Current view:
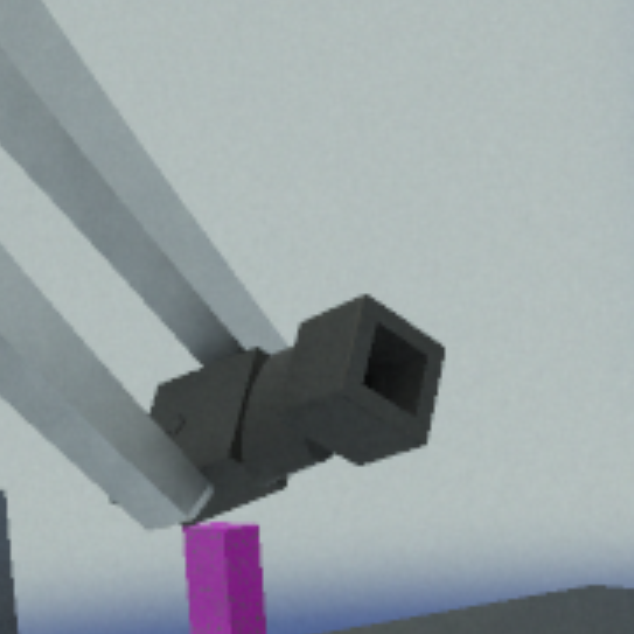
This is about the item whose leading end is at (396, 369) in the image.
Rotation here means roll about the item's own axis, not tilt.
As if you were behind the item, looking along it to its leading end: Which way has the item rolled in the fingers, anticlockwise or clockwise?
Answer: clockwise
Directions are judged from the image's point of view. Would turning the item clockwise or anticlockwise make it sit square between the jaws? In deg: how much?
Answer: 21 deg clockwise
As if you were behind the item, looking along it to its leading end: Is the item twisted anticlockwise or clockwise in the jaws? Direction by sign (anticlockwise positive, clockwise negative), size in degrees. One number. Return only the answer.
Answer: -21
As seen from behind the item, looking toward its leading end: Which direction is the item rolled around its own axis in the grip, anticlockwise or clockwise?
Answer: clockwise
